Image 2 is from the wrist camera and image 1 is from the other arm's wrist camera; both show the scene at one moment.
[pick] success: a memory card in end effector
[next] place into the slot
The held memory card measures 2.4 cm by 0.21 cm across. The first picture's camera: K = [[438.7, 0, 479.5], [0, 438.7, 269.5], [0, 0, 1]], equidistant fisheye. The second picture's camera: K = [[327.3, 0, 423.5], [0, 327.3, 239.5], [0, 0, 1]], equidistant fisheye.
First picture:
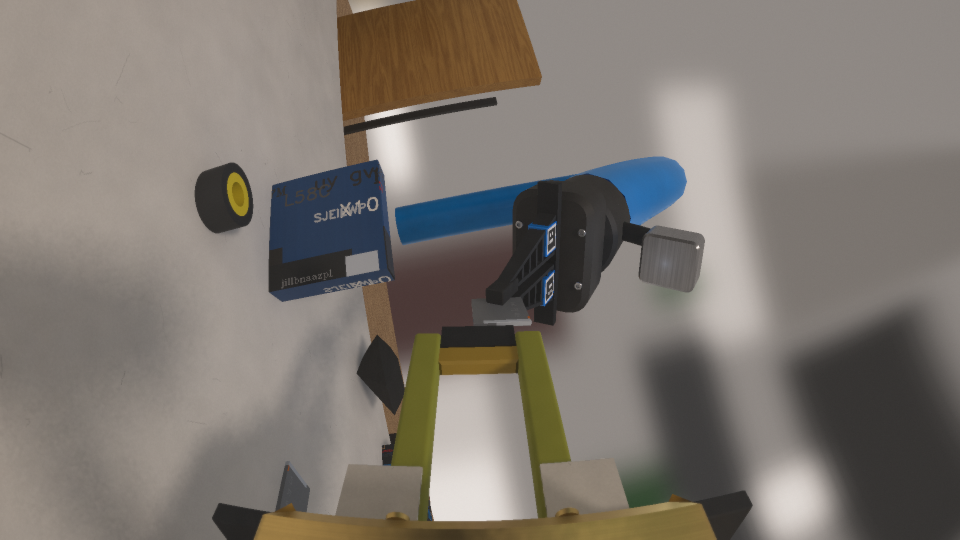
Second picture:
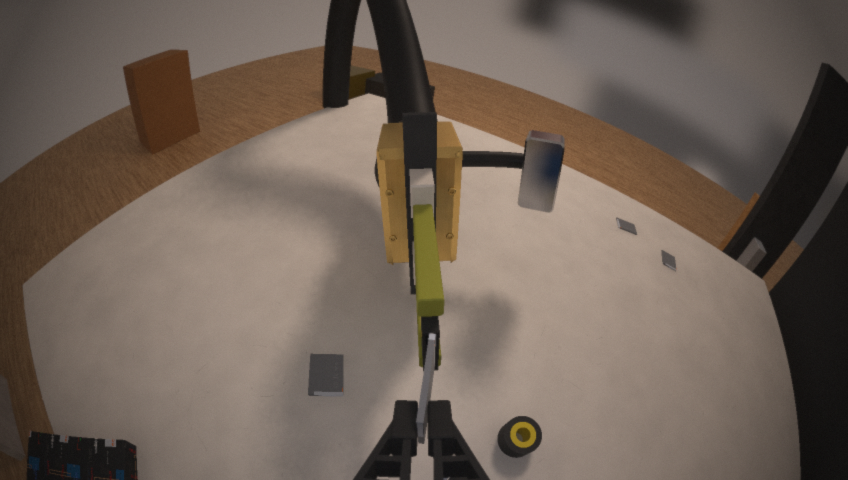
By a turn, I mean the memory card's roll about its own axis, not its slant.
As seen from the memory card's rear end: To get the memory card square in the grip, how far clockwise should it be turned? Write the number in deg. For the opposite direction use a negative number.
0
